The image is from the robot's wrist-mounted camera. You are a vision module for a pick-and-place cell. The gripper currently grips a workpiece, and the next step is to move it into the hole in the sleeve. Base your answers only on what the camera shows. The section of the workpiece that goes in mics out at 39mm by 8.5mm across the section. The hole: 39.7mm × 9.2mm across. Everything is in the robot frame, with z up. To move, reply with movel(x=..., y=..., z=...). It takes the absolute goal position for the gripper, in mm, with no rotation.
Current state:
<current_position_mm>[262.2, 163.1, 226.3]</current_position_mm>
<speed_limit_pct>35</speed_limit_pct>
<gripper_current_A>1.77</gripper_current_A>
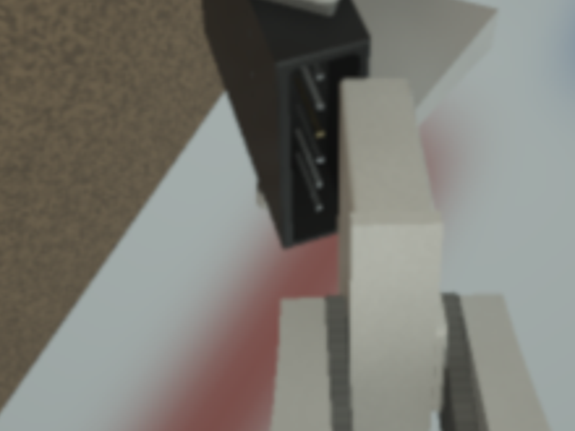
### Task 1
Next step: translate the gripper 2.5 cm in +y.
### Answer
movel(x=262.2, y=188.1, z=226.3)

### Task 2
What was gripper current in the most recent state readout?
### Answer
1.77 A
